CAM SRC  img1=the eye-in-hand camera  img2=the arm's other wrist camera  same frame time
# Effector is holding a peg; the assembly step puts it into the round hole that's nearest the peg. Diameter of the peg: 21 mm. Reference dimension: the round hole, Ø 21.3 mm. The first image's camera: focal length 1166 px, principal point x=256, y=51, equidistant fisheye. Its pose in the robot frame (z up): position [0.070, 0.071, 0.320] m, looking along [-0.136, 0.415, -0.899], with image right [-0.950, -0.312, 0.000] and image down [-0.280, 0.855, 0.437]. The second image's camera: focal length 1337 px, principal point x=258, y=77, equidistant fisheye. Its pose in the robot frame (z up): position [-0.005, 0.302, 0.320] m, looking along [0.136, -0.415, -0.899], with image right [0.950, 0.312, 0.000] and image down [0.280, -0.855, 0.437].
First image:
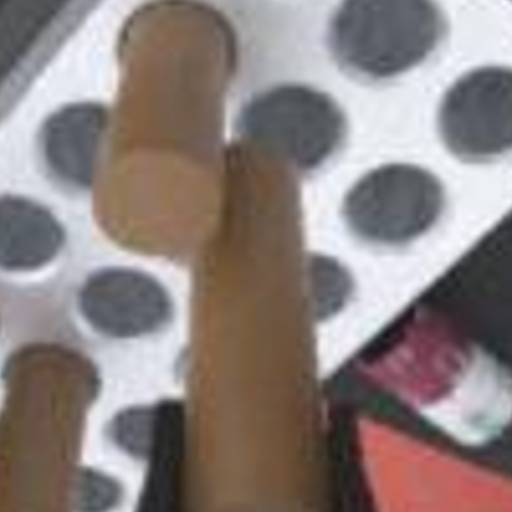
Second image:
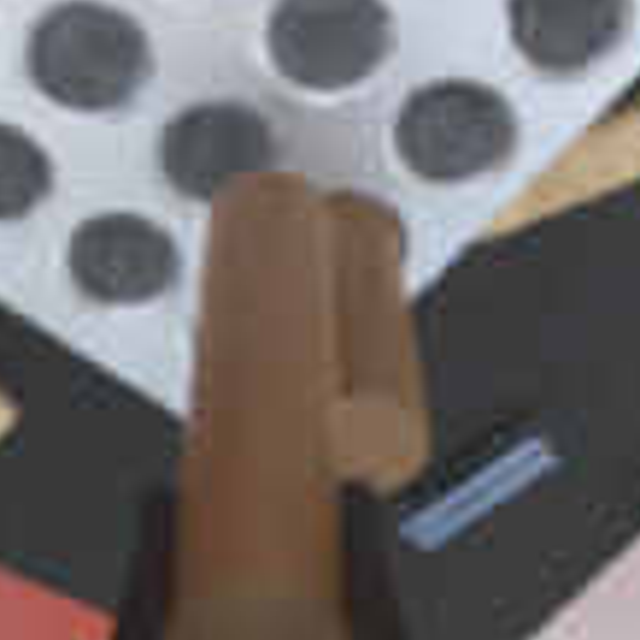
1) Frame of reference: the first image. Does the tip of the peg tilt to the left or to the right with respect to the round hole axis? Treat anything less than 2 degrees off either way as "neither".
neither
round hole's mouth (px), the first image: x=291, y=135
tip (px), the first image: x=246, y=185
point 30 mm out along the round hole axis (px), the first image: x=295, y=215
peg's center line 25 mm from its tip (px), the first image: x=249, y=262
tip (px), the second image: x=268, y=224
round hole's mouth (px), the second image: x=217, y=159
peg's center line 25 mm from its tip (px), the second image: x=266, y=311
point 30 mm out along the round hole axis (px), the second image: x=212, y=251
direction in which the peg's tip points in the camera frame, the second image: [0.02, -0.44, 0.90]
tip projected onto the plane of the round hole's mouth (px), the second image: x=268, y=162
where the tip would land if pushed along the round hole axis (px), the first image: x=247, y=132
